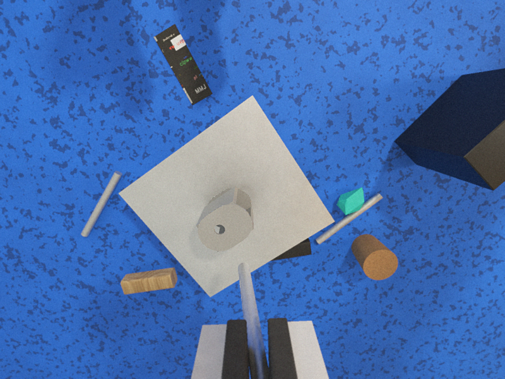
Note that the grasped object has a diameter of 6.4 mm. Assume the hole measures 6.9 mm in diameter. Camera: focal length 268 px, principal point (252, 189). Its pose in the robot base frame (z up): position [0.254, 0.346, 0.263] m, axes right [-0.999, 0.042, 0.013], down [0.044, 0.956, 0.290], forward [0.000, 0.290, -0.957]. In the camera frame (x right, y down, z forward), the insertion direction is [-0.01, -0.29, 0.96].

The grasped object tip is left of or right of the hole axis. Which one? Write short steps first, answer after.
Tip at (243, 267), hole at (219, 229)
Gap along the axis ≈ 22.2 mm
Pushed straight in, it lands at (244, 247)
Its miss has a component of 26.7 px right
Scale that way ≈ 1.59 px/mm
Offset = 26.7 / 1.59 = 16.8 mm
Final answer: Right
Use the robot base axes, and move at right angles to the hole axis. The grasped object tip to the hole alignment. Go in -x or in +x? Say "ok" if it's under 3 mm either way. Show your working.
Move right ≈ -16.8 mm, along [-0.98, 0.18, 0.00]
Move away from the camera ≈ -10.4 mm, along [0.18, 0.98, 0.00]
x: -16.8 × -0.98 + -10.4 × 0.18 = 14.6 mm
Final answer: +x
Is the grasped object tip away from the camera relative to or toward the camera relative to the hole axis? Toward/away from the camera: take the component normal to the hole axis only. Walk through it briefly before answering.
Tip at (243, 267), hole at (219, 229)
Gap along the axis ≈ 22.2 mm
Pushed straight in, it lands at (244, 247)
Its miss has a component of 15.0 px away from the camera
Scale that way ≈ 1.44 px/mm
Offset = 15.0 / 1.44 = 10.4 mm
Final answer: Away
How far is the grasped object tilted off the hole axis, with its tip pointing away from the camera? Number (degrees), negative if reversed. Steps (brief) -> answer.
If it were straight, the grasped object would be seen about 33° from end-on
It's seen about 32° from end-on
Its tail end leans 33 - 32 = 1° toward the camera, so its tip points away from the camera
Final answer: 1
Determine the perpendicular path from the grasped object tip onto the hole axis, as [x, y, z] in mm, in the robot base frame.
[14.6, -13.2, 0.0]
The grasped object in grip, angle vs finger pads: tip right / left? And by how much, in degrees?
Left, 6°
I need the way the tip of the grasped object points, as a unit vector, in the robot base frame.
[0.10, 0.01, -0.99]
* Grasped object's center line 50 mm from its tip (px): (254, 340)
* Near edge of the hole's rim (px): (220, 224)
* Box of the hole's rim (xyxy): [214, 224, 225, 234]
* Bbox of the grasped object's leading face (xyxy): [237, 262, 249, 272]
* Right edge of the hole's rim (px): (225, 230)
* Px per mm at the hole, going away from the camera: 1.5
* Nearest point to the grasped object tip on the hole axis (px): (215, 247)
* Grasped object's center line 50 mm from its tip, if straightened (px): (241, 342)
